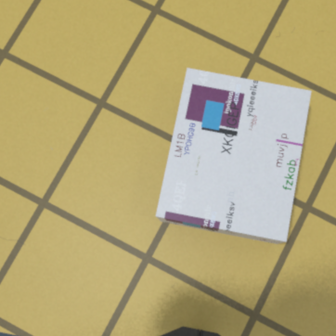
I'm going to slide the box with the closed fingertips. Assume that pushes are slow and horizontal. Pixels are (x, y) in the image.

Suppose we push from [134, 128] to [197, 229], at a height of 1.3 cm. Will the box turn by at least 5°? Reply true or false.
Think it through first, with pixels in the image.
In the image, it goes mostly down.
The center of mass is at [233, 158].
The push's line passes left of the center of mass.
Pushing down, left of the center of mass, turns it counterclockwise.
Answer: true
